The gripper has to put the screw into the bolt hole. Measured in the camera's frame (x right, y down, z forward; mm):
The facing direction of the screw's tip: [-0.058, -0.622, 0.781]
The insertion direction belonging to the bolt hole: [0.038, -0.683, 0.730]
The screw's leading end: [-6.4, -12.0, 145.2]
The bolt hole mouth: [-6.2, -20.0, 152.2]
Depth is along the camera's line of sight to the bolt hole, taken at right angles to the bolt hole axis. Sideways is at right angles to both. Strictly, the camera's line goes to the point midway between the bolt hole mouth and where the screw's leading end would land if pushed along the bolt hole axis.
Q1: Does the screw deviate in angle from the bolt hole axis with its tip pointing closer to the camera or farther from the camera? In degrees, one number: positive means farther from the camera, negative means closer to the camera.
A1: 5
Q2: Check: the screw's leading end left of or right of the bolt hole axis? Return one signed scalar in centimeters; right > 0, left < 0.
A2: 0.0
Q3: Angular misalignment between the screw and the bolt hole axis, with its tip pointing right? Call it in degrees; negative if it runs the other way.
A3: -5
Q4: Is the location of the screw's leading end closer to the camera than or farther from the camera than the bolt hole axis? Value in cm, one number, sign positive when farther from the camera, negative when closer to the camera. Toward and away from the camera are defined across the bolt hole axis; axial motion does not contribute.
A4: 0.1
